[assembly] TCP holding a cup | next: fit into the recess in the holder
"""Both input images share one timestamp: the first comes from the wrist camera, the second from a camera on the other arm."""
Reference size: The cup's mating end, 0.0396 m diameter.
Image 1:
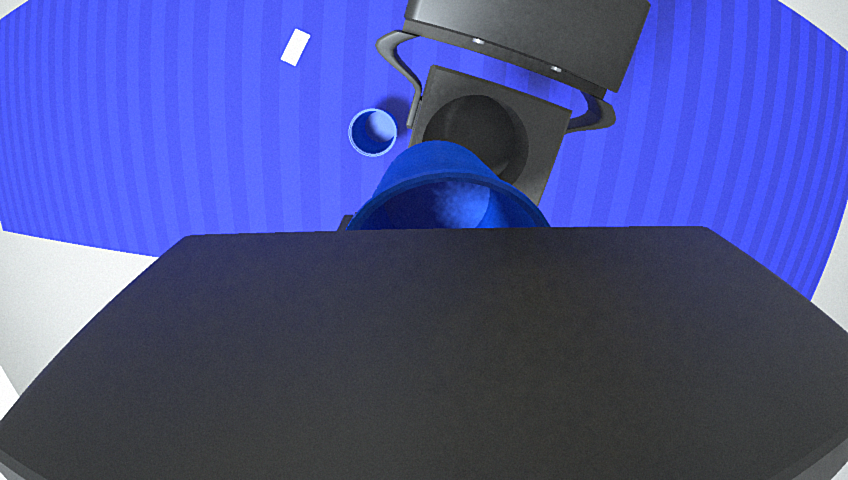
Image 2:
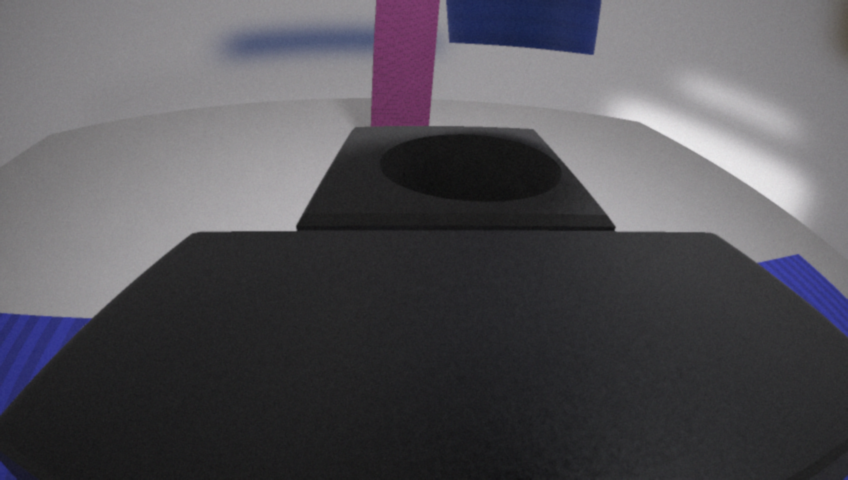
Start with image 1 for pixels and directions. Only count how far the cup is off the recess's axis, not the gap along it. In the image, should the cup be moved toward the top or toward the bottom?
Top
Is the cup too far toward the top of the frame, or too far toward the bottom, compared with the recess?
Too far toward the bottom
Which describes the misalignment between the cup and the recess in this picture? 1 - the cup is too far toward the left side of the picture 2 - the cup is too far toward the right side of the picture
1
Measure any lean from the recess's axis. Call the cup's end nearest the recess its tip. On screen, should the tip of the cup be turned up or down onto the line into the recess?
down
